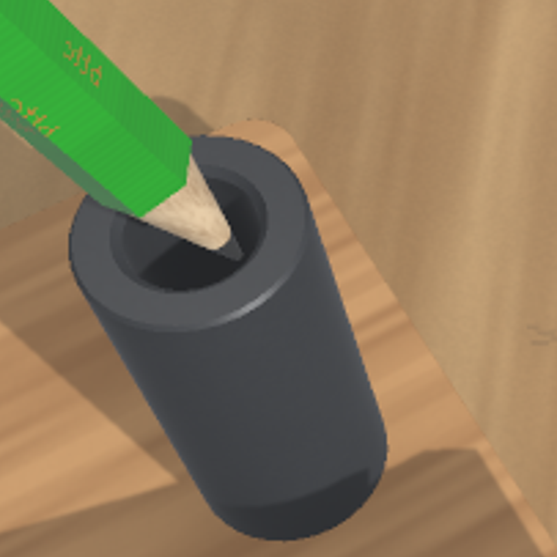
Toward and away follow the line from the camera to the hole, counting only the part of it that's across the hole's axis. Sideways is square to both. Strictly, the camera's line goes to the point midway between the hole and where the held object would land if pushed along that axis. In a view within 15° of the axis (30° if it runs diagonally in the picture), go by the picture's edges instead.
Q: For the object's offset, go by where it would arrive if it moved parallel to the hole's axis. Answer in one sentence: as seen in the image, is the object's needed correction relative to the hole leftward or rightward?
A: Its needed correction is leftward.
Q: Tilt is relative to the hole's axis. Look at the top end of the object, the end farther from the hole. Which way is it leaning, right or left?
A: Left
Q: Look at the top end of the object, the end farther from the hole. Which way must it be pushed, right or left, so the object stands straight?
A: Right
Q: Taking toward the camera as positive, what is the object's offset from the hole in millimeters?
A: 10.2 mm
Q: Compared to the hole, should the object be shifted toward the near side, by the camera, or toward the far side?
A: Toward the far side, 10.2 mm.
